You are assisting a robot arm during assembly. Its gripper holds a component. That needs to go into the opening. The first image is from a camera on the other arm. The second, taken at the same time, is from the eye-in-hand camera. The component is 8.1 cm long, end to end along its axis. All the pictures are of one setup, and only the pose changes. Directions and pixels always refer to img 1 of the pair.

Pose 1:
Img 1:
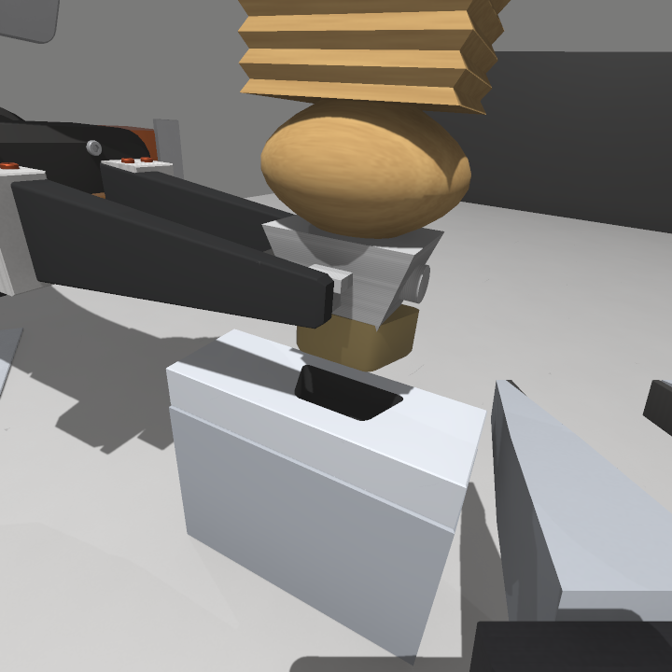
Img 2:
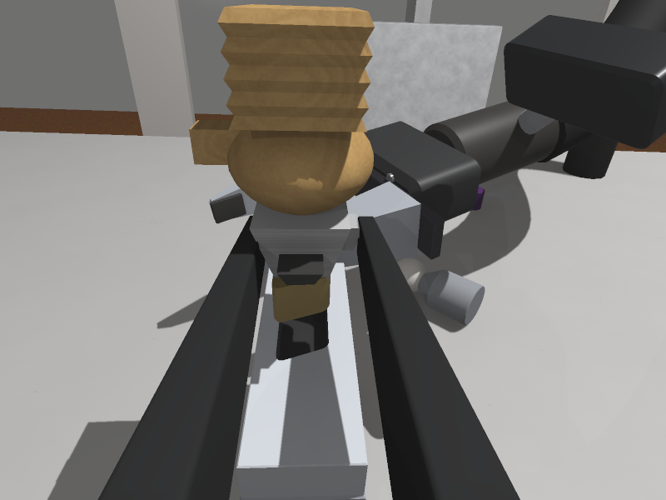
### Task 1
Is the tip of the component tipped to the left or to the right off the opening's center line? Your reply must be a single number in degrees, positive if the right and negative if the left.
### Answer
0
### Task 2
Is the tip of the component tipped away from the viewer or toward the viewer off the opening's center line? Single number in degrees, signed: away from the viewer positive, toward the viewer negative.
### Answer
0
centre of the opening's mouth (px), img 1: (340, 393)

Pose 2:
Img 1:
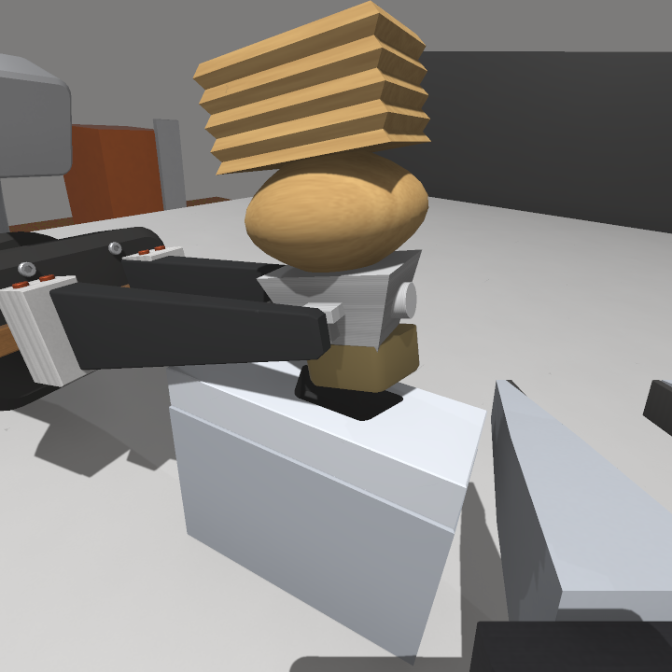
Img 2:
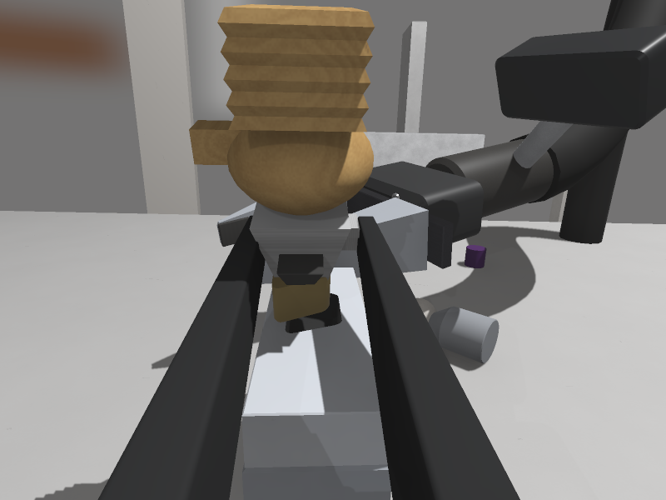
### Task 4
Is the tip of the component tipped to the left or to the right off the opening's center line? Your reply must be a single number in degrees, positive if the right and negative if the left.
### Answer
13
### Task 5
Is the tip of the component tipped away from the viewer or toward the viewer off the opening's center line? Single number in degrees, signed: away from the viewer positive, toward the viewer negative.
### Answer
-5
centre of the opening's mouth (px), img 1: (340, 393)
